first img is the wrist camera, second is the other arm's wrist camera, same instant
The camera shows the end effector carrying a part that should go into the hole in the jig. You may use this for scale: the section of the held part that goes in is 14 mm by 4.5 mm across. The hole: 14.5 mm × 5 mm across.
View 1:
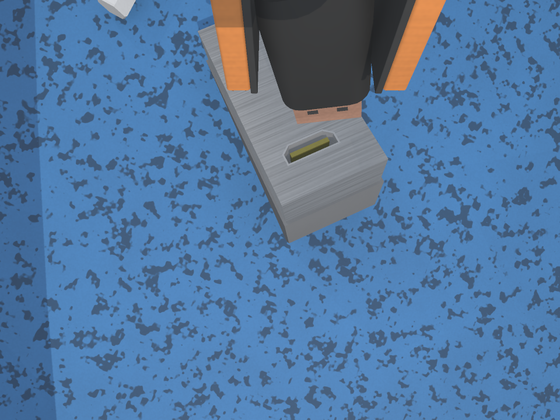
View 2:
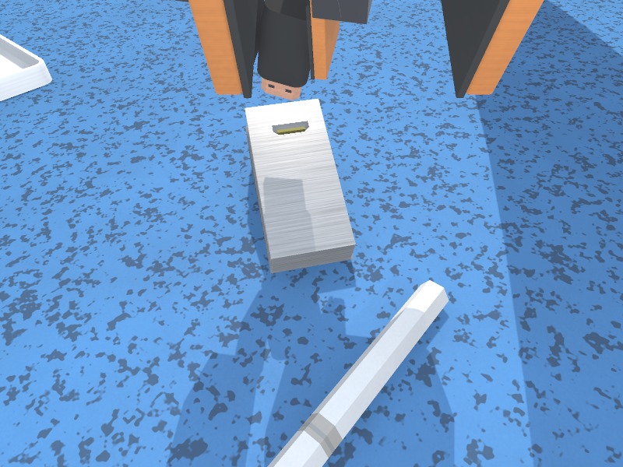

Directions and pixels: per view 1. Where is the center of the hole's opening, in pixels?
[309, 145]

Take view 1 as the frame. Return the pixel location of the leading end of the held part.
[328, 112]

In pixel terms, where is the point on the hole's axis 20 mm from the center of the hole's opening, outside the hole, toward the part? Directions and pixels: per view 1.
[308, 99]

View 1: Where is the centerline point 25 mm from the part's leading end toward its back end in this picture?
[316, 29]

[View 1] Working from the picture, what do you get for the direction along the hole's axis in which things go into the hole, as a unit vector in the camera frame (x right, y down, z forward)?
[0.09, 0.34, 0.93]

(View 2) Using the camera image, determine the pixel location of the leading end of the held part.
[280, 92]

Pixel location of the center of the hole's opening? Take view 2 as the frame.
[290, 128]

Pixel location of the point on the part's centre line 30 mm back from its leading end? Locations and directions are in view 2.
[290, 22]

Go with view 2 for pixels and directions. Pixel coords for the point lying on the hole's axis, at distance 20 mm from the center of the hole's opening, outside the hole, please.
[291, 93]

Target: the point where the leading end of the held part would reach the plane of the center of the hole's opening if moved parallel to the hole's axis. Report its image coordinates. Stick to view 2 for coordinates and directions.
[281, 122]

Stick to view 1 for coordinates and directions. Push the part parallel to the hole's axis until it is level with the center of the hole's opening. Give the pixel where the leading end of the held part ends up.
[326, 150]

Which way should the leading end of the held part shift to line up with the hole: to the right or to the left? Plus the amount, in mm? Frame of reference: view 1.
Left, 4.5 mm

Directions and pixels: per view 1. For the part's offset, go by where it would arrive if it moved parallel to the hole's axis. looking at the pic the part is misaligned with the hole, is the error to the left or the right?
to the right

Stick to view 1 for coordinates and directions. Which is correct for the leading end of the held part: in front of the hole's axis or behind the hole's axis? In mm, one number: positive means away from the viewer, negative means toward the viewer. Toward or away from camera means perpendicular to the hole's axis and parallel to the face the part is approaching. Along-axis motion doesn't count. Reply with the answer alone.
-1.5

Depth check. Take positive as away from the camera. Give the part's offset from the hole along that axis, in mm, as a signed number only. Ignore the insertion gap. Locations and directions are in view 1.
-1.5

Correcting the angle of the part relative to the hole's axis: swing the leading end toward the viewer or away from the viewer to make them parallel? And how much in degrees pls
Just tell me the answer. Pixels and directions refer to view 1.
Toward, 3.1 deg

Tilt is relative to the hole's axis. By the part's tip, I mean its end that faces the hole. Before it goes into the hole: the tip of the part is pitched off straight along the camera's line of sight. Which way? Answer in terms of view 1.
Away from the lens

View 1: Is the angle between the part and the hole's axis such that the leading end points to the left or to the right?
Right

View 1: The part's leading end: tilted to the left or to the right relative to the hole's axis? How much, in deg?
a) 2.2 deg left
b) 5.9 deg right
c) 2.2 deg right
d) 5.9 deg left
b

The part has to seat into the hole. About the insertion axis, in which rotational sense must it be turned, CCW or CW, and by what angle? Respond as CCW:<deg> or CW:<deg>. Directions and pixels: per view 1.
CCW:23.8

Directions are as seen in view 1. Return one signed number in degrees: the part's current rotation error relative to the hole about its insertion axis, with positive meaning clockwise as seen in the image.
23.8
